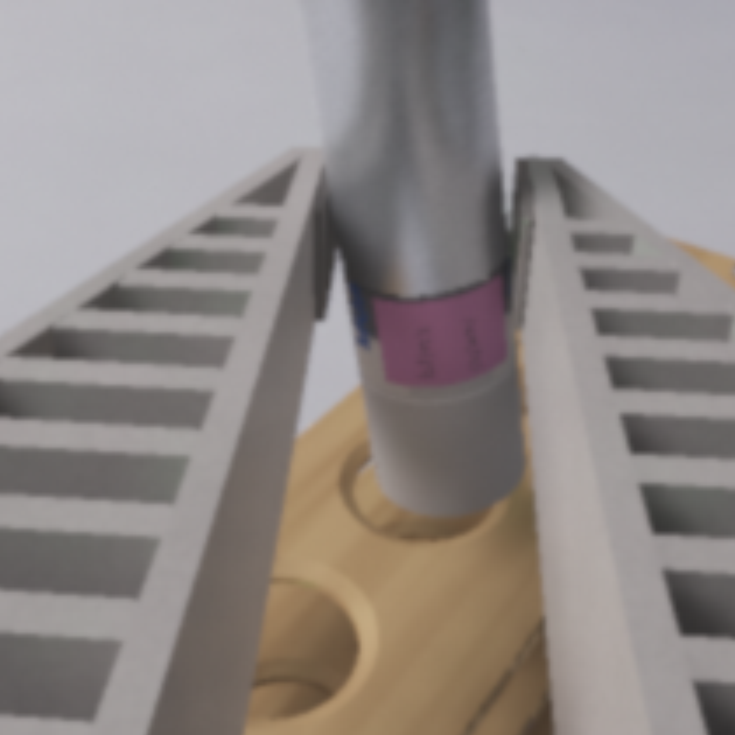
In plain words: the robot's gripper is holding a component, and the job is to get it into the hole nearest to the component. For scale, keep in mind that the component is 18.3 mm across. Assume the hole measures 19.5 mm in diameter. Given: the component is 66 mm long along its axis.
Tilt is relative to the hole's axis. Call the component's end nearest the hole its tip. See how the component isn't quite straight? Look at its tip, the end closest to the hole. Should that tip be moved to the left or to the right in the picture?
Left
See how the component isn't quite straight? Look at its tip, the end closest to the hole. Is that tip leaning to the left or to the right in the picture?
Right
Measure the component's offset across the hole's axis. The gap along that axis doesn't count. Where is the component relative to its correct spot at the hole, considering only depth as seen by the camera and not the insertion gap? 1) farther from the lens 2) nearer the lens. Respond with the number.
2
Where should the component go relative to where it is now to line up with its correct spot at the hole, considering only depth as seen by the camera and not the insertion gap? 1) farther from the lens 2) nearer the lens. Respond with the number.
1
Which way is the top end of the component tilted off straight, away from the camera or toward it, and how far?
Away from the camera, 3 degrees
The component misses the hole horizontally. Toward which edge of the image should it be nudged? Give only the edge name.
left
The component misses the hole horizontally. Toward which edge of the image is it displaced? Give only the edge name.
right
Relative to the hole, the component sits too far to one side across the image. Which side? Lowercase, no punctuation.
right
